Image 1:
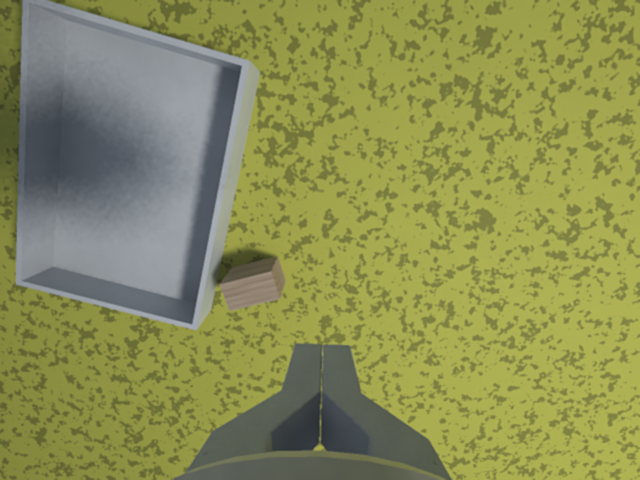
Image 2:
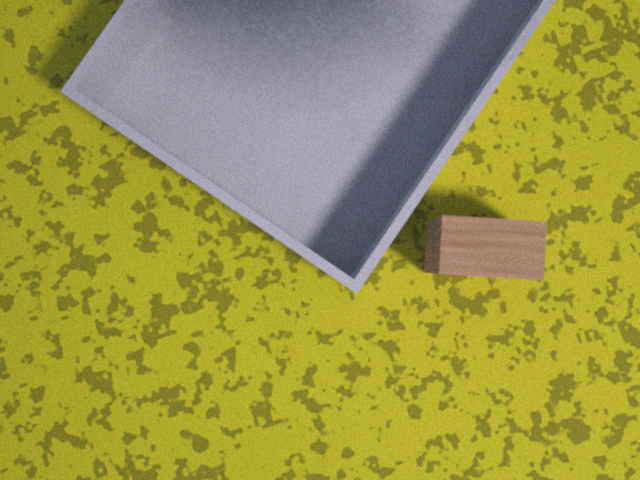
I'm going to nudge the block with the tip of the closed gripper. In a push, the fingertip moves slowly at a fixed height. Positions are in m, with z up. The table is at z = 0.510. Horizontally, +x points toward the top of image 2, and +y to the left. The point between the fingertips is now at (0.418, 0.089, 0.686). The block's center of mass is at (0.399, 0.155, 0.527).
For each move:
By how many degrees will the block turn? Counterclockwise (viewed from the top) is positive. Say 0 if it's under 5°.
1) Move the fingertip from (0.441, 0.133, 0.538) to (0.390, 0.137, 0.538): -60
